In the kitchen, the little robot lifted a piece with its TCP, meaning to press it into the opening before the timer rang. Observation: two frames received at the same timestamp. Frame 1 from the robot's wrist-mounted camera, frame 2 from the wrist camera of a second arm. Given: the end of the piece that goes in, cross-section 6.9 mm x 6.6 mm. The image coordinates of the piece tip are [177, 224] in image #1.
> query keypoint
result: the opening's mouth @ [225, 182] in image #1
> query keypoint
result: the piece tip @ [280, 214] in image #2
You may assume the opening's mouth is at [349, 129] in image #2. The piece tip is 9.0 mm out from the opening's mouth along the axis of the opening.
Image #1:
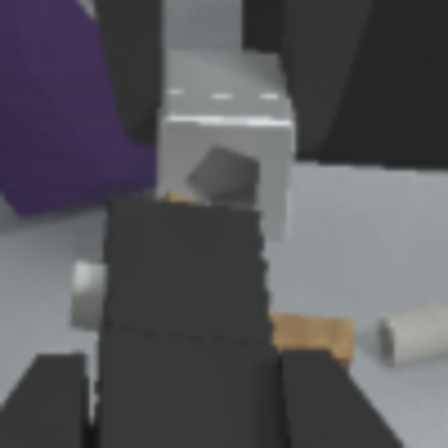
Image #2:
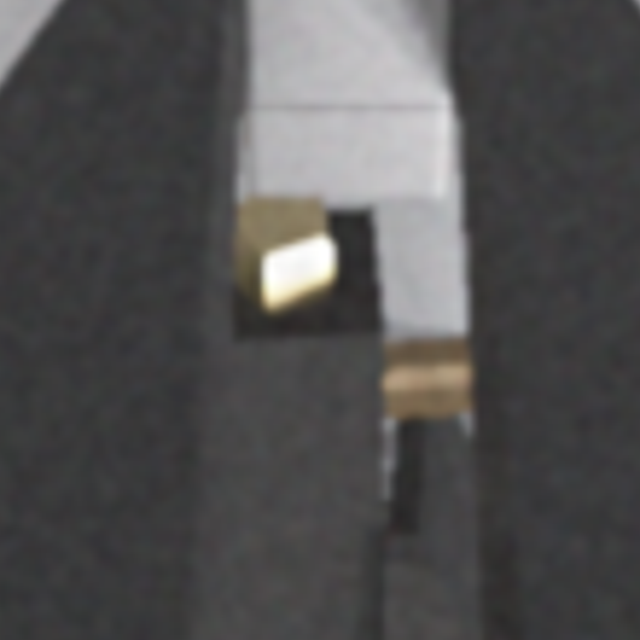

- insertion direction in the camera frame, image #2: [0.00, -0.74, -0.67]
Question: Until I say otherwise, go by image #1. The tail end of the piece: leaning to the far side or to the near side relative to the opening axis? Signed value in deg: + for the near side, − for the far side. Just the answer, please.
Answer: -6
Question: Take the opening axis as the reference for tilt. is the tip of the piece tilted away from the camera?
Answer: no
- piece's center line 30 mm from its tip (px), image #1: [183, 394]
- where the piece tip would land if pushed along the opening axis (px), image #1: [176, 191]
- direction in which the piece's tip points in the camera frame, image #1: [-0.03, -0.55, 0.84]
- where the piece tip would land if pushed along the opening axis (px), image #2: [277, 116]
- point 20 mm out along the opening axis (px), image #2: [349, 337]
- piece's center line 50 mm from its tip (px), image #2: [299, 594]
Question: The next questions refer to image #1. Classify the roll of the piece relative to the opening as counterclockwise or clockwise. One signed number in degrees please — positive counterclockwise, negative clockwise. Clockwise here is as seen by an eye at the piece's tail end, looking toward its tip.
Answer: -4
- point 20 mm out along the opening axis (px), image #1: [232, 258]
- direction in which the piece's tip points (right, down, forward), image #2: [-0.01, -0.66, -0.75]
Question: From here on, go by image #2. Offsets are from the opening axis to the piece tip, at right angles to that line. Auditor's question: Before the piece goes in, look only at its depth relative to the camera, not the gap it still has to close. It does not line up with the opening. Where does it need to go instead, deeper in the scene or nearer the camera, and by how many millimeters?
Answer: Nearer the camera, 1 mm
